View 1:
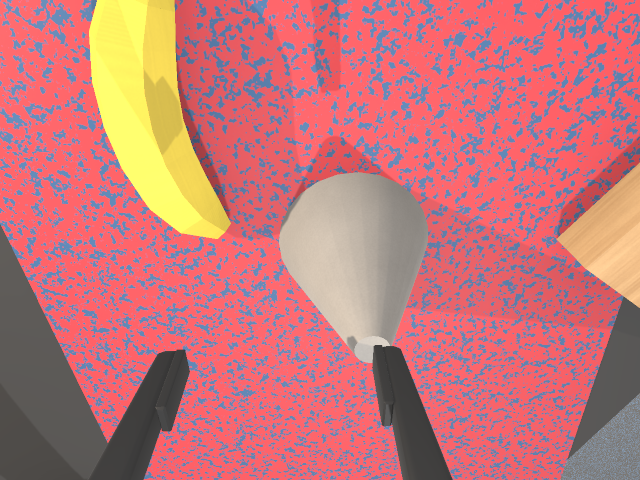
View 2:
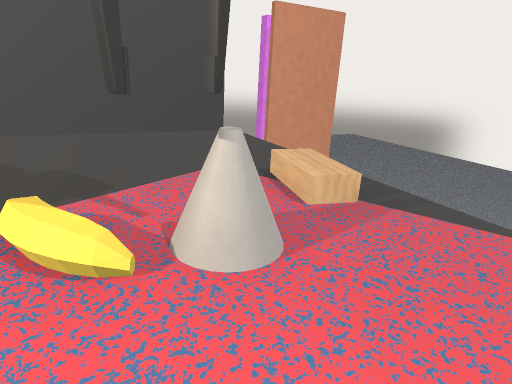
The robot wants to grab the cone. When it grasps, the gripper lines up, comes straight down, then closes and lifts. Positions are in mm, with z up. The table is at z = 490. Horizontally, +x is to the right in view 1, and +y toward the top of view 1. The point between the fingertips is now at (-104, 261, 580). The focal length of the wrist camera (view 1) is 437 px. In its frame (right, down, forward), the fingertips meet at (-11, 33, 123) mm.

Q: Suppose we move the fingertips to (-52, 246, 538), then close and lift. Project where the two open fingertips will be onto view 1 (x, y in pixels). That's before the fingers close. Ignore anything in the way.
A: (356, 306) and (490, 303)

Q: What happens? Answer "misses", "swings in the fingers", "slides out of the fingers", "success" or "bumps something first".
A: bumps something first

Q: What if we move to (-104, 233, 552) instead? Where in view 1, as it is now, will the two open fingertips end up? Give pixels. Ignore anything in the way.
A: (217, 361) and (358, 358)

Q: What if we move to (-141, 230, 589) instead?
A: (71, 459) and (247, 454)

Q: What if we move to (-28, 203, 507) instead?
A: (394, 333) and (499, 331)

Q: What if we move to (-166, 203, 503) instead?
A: (116, 334) and (221, 332)

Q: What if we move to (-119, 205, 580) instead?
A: (167, 479) and (318, 475)

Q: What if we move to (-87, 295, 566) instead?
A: (244, 231) and (436, 227)

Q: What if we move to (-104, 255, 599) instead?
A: (173, 434) and (380, 429)

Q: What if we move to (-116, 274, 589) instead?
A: (121, 348) and (331, 343)
